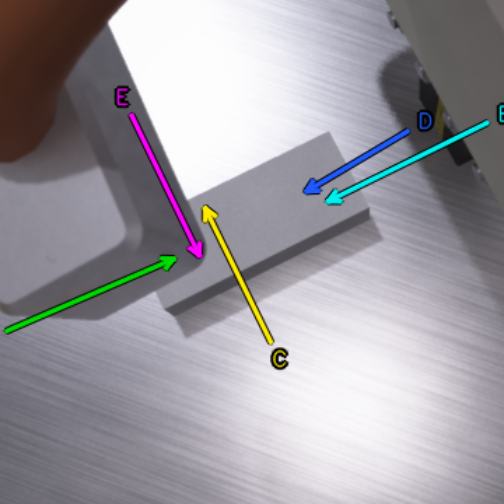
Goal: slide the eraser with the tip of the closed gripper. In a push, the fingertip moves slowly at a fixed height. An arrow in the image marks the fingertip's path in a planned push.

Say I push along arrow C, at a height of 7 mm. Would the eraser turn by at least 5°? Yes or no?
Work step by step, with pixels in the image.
The push goes from [270, 342] to [205, 208].
In the image, it goes mostly up.
The center of mass is at [251, 224].
The push's line passes left of the center of mass.
Pushing up, left of the center of mass, turns it clockwise.
Answer: Yes
